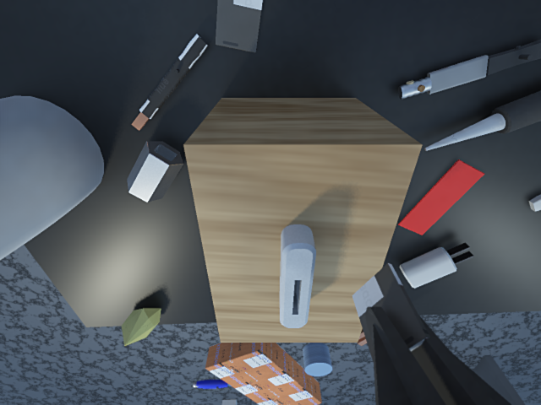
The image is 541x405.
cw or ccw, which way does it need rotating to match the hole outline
ccw
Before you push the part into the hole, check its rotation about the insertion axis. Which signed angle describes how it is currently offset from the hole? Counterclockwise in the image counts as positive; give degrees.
-28.3°
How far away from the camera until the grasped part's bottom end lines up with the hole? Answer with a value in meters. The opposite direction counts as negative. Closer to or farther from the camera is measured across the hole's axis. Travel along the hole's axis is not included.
+0.0030
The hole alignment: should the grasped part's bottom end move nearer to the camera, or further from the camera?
further
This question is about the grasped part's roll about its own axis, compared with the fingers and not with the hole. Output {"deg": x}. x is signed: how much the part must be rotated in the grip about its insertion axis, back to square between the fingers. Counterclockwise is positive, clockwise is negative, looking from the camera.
{"deg": 28.3}
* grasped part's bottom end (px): (370, 280)
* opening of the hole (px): (296, 298)
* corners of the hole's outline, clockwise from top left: (294, 280), (301, 280), (298, 314), (292, 314)
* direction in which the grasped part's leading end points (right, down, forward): [0.00, -0.54, 0.84]
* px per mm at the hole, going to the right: 2.1
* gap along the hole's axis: 0.0001 m
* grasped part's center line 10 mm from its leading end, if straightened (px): (378, 299)
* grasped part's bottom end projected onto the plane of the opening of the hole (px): (370, 280)
